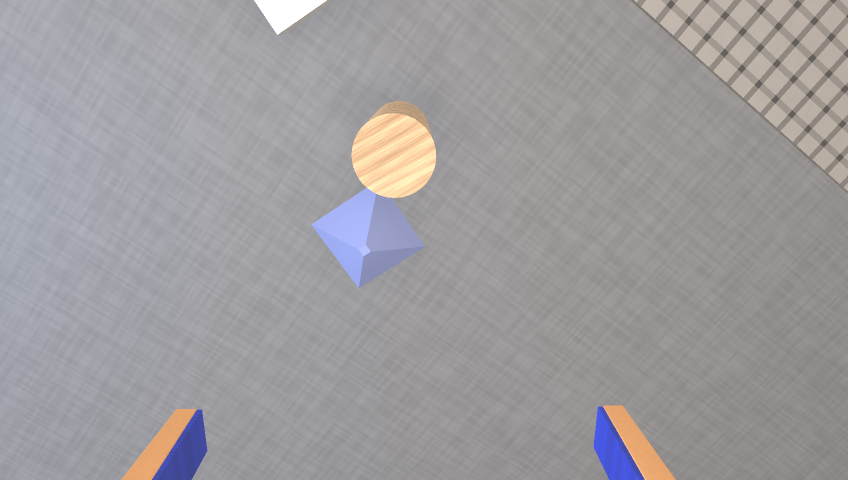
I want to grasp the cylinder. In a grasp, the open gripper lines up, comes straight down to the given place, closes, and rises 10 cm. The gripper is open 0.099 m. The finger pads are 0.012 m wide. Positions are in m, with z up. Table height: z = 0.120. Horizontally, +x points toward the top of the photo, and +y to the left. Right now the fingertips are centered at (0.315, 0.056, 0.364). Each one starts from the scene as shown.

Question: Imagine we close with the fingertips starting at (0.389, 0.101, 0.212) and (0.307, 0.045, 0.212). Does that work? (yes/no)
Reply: no

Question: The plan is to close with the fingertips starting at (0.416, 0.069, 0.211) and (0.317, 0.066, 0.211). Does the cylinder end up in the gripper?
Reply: Yes

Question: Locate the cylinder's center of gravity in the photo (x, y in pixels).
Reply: (397, 141)

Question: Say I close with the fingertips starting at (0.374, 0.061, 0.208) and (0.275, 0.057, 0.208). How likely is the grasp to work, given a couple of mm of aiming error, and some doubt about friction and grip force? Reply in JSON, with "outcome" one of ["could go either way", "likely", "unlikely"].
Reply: {"outcome": "unlikely"}

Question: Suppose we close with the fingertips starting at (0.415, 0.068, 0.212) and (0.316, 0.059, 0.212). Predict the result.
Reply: It's held firmly, and lifts cleanly.

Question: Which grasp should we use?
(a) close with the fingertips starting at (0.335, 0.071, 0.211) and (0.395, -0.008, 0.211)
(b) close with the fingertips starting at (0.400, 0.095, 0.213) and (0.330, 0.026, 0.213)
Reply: (b)
